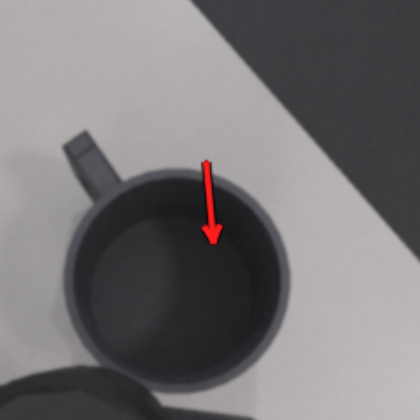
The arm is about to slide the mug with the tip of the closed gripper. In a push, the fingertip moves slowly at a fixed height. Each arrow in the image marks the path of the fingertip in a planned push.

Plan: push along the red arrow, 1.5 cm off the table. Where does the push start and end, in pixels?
From (206, 163) to (213, 241)

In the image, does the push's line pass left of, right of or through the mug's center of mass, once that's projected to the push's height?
Right of it

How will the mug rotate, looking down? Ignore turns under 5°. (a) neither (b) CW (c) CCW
b
